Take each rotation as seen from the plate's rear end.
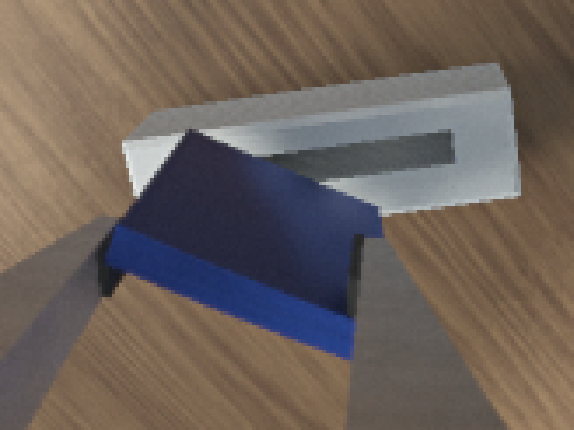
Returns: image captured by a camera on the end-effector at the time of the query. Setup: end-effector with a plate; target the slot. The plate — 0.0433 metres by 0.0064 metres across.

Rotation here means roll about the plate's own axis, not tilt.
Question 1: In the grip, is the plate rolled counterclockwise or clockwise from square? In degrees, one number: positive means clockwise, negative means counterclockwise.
20
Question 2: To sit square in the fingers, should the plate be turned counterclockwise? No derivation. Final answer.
Yes
